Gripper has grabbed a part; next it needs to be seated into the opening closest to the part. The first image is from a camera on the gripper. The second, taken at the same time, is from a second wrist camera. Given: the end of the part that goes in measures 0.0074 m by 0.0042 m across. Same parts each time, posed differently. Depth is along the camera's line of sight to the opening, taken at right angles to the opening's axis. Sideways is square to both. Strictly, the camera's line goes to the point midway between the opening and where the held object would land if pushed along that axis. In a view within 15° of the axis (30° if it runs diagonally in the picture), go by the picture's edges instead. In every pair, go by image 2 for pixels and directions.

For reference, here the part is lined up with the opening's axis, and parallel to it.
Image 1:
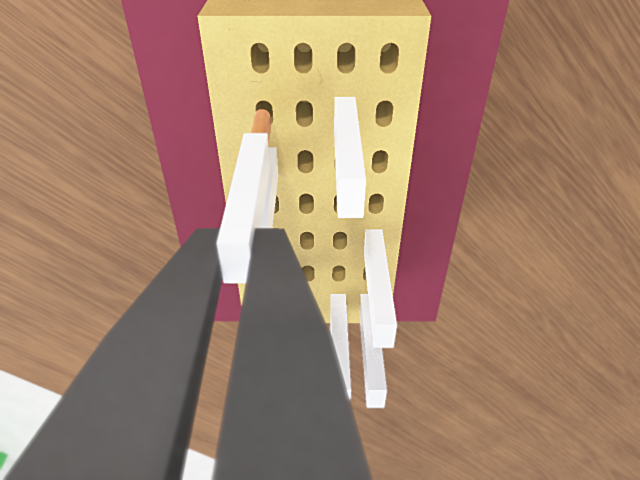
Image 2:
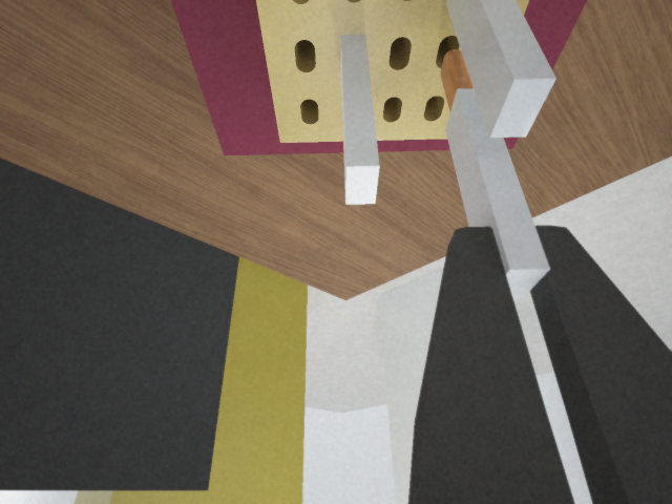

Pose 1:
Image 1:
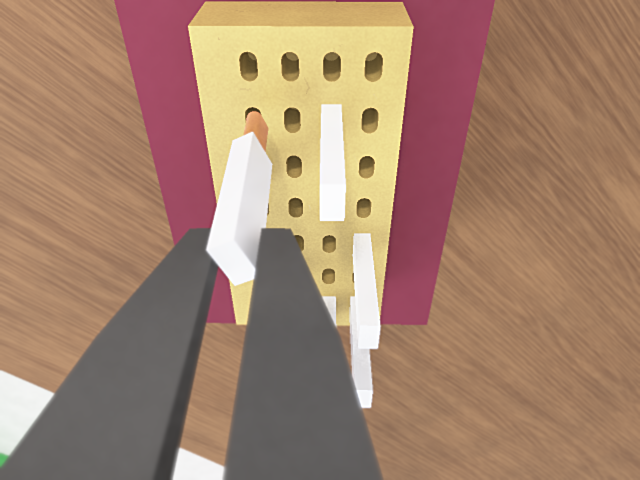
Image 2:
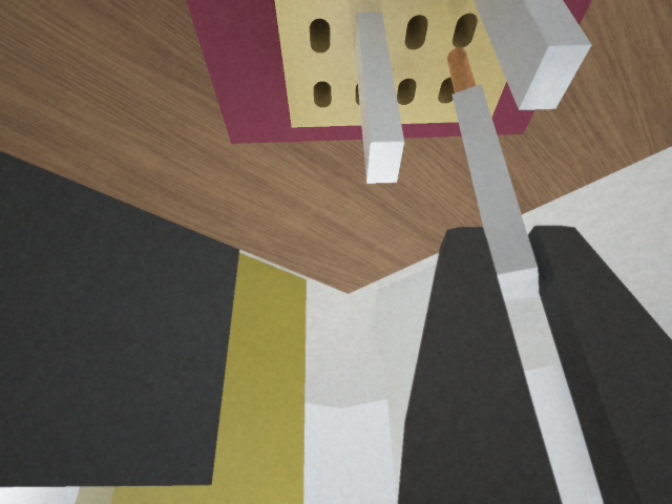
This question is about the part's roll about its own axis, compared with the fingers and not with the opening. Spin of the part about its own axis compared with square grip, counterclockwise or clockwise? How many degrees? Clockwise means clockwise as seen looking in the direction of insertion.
counterclockwise, 24 degrees

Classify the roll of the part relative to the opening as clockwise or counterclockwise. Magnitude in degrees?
counterclockwise, 24 degrees

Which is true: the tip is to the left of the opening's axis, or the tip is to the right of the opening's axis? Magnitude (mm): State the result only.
left, 3.3 mm

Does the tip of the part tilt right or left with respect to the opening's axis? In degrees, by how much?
right, 2 degrees

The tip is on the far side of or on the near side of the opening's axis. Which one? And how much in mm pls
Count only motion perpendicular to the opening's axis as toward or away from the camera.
far side, 1.2 mm
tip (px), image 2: [457, 62]
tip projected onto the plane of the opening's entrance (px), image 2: [451, 43]

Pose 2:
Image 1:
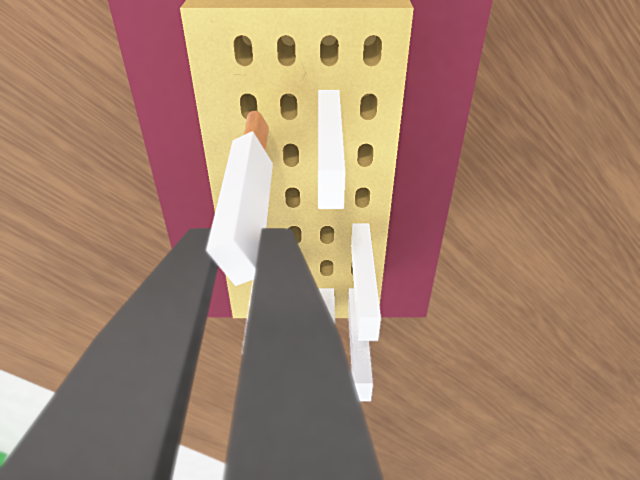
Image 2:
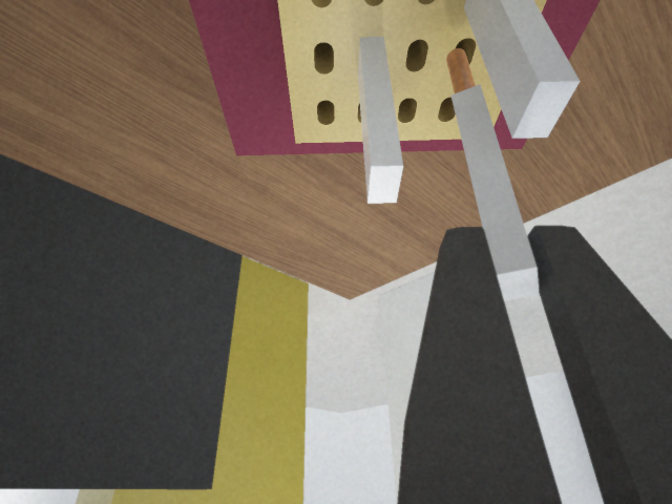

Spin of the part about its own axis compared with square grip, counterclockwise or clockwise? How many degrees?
counterclockwise, 25 degrees

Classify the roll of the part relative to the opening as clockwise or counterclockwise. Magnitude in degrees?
counterclockwise, 25 degrees

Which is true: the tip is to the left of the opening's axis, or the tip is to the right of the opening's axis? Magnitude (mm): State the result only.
left, 1.7 mm

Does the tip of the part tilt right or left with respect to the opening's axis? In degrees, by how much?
right, 1 degree

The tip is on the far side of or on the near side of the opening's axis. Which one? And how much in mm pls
near side, 3.0 mm
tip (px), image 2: [457, 62]
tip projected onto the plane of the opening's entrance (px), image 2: [452, 48]

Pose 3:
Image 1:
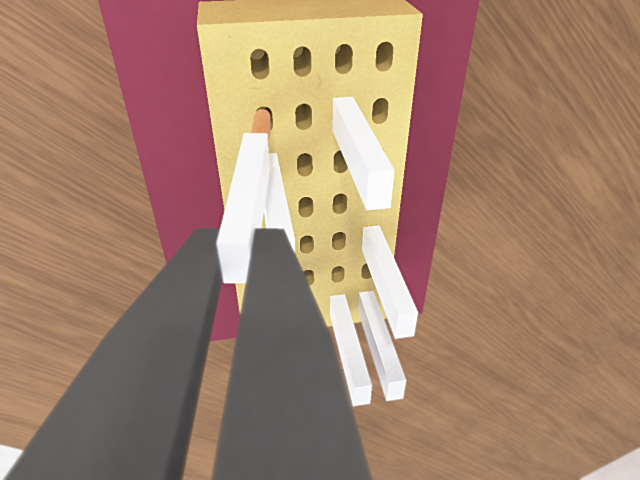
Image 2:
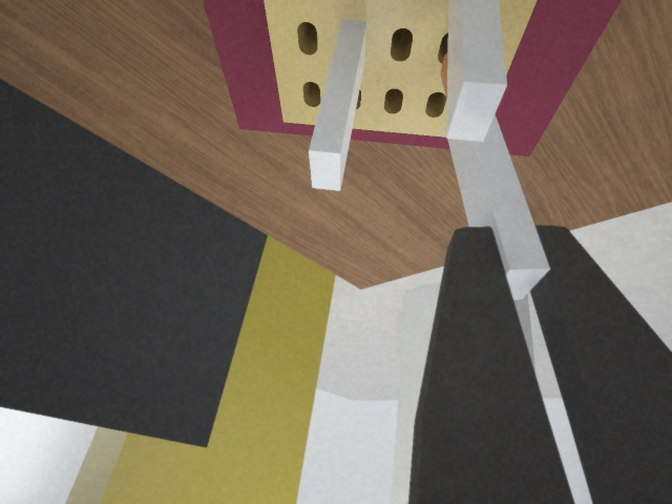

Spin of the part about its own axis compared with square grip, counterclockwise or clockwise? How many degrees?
0 degrees

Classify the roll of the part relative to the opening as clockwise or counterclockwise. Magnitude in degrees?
0 degrees

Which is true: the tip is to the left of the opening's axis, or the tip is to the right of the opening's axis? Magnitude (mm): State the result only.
right, 0.3 mm

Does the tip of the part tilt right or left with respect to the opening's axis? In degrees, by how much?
left, 10 degrees

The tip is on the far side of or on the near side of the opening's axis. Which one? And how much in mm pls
far side, 1.4 mm
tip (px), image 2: [451, 64]
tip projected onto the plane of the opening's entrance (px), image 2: [451, 54]

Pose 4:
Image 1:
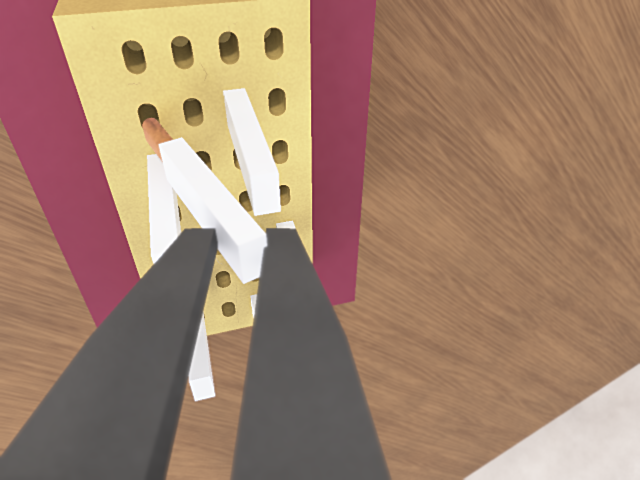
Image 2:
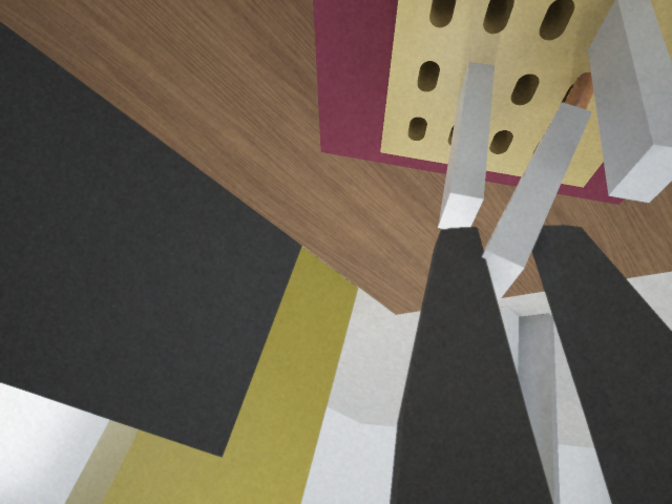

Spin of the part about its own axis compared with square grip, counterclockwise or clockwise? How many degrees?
clockwise, 1 degree

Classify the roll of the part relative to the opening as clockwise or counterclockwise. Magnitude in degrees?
0 degrees

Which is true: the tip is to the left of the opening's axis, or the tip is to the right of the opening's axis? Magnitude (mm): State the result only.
right, 1.5 mm

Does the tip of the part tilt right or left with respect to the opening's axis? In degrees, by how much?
right, 14 degrees

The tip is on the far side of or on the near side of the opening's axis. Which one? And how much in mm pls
near side, 2.6 mm
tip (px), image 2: [583, 87]
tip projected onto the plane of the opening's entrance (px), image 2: [583, 85]
